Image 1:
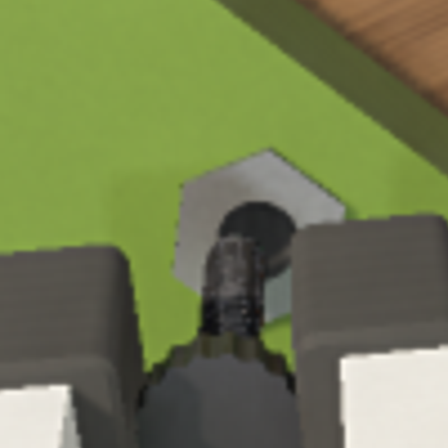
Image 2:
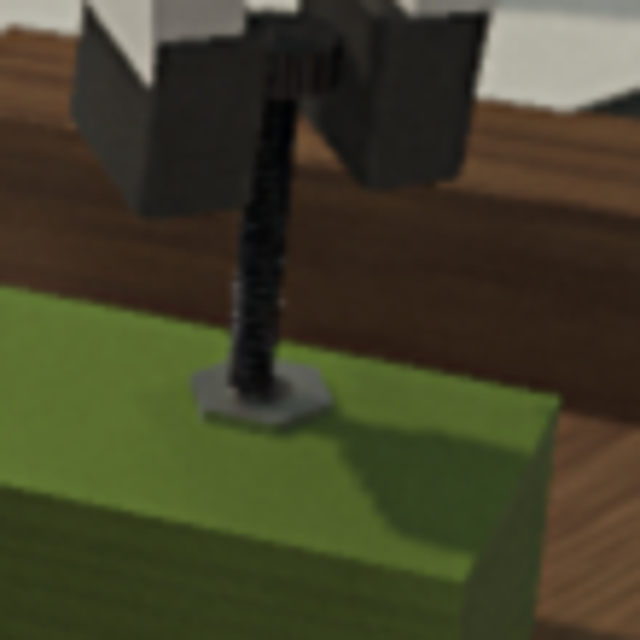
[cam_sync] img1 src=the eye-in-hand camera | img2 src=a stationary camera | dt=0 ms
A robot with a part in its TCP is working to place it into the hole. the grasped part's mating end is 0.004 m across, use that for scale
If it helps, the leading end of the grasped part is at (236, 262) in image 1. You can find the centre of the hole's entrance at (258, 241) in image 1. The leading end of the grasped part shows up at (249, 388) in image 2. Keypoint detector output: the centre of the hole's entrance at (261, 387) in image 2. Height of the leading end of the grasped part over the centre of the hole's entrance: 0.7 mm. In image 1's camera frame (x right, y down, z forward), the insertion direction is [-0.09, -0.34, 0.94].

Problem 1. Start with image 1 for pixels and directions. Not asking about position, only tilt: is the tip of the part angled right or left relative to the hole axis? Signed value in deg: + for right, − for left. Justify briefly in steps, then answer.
Tip at (236, 262)
30 mm back along its center line: (222, 429)
If it were straight, that would be at (221, 411)
The difference has a component of 2.6 px right
At about 18.43 px/mm, that's 2.6 / 18.43 = 0.1 mm
Its rear end leans asin(0.1 / 30) = 0° that way
=> 0
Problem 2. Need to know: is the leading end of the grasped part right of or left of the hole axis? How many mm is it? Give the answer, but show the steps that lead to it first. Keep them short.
Tip at (236, 262), hole at (258, 241)
Gap along the axis ≈ 0.7 mm
Pushed straight in, it lands at (236, 259)
Its miss has a component of 20.5 px left
Scale that way ≈ 15.37 px/mm
Offset = 20.5 / 15.37 = 1.3 mm
=> left, 1.3 mm
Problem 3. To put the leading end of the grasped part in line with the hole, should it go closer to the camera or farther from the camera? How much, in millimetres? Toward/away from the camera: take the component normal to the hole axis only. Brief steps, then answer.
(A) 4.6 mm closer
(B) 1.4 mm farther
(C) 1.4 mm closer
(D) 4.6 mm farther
Image 1: tip at (236, 262), hole at (258, 241)
Image 2: tip at (249, 388), hole at (261, 387)
Let g be the gap along the axis, d the offset away from image 1's camera, and s the offset to the right in image 1
s ≈ -1.3 mm
In image 1 it looks 1.5 mm out along the axis: 0.27 g + 0.96 d + 0.01 s = 1.5
In image 2 it looks -0.1 mm out along the axis: 0.89 g - 0.44 d + 0.12 s = -0.1
Solving: g = 0.7 mm, d = 1.4 mm
=> C
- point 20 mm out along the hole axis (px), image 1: (251, 332)
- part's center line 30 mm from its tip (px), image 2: (280, 43)
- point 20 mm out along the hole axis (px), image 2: (278, 160)
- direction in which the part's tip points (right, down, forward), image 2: [-0.13, 0.94, 0.33]
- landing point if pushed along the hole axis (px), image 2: (248, 396)
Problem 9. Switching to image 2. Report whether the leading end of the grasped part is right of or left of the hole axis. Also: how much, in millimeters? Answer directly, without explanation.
left, 0.9 mm
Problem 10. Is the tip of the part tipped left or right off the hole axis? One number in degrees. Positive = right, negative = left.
-1
